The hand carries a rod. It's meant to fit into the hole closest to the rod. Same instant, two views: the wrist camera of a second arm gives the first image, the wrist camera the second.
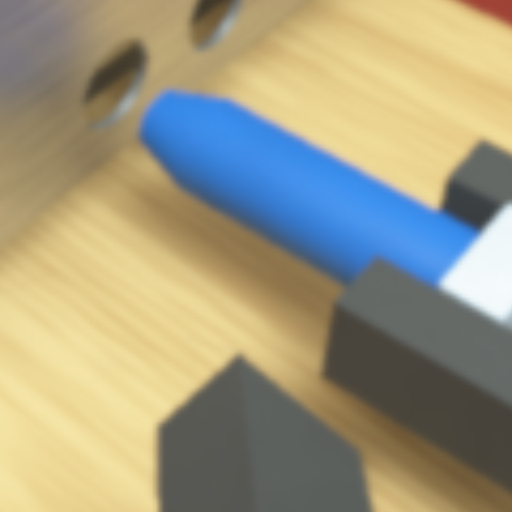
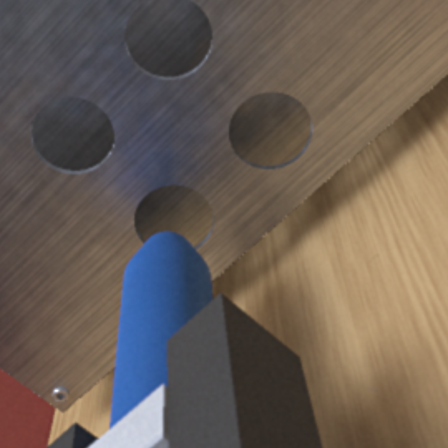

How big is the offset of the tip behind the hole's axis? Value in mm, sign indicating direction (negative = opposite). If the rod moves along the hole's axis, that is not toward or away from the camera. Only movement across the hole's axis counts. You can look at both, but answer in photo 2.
+1.9
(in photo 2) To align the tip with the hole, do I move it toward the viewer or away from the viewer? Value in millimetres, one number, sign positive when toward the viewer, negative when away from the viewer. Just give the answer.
+1.9
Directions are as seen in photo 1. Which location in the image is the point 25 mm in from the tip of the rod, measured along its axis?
(258, 174)
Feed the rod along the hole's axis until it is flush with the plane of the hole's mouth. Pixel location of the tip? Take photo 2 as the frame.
(167, 227)
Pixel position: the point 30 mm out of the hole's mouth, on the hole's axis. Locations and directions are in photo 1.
(231, 148)
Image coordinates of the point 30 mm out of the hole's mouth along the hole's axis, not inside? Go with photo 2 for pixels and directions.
(174, 284)
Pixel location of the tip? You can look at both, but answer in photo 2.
(167, 253)
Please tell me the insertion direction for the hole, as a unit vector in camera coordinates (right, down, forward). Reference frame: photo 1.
[-0.78, -0.44, 0.45]
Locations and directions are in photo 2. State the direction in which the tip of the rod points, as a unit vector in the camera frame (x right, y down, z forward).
[0.00, -0.40, 0.91]
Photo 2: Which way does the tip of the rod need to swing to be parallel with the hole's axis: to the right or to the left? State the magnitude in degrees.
0.0°
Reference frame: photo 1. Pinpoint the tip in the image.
(158, 118)
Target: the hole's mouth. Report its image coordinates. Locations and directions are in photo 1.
(116, 83)
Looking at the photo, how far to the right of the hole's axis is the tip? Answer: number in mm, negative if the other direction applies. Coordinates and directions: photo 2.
-1.6
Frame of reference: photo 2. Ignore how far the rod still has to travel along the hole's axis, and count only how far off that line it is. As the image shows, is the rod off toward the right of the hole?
No
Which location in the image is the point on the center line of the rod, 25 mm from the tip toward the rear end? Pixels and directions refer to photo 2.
(167, 312)
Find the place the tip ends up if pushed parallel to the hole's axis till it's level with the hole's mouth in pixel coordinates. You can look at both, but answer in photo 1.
(108, 90)
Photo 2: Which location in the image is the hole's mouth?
(174, 221)
